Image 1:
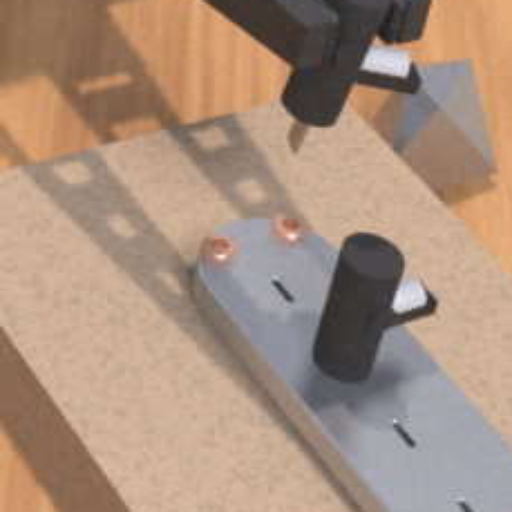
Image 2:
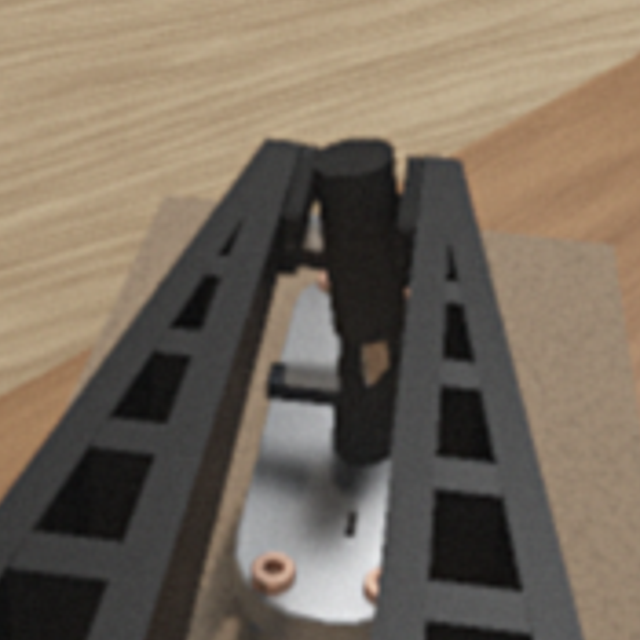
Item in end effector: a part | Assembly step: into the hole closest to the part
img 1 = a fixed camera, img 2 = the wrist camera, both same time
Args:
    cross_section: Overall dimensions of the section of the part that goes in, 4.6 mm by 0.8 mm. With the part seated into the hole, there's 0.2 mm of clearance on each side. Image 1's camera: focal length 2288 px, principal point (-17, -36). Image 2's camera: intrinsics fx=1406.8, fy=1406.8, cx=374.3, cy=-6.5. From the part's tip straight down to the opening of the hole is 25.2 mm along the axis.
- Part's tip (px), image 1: (292, 145)
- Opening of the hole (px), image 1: (282, 290)
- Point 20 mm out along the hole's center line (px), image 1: (310, 189)
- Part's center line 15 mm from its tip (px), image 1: (329, 61)
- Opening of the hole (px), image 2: (351, 523)
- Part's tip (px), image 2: (376, 374)
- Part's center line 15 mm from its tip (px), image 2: (364, 257)
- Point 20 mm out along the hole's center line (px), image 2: (364, 387)
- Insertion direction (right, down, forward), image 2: [-0.08, 0.93, 0.35]
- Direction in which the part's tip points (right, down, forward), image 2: [0.09, 0.94, 0.33]
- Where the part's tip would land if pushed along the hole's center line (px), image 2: (360, 551)
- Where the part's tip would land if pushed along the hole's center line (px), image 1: (258, 273)

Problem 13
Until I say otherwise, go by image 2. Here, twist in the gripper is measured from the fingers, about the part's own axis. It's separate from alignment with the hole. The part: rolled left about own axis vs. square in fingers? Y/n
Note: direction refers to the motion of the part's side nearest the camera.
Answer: Yes

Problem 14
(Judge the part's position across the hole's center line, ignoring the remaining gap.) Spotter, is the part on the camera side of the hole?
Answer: Yes

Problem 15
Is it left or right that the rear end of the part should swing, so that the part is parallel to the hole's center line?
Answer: Right

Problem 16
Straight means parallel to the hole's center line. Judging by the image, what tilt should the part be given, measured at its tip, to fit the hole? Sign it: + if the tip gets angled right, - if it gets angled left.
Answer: -9.8°

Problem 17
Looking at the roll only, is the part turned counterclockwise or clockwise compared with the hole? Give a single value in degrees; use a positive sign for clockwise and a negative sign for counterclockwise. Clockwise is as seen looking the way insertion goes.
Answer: 23.5

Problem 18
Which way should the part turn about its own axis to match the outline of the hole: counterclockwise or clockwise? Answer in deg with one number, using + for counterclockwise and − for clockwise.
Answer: 23.5

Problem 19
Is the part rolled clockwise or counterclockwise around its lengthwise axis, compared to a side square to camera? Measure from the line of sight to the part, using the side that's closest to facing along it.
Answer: Clockwise

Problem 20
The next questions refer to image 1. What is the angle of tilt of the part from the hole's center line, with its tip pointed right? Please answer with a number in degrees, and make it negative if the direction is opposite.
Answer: -7.3

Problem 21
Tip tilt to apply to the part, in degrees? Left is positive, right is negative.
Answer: -7.3°
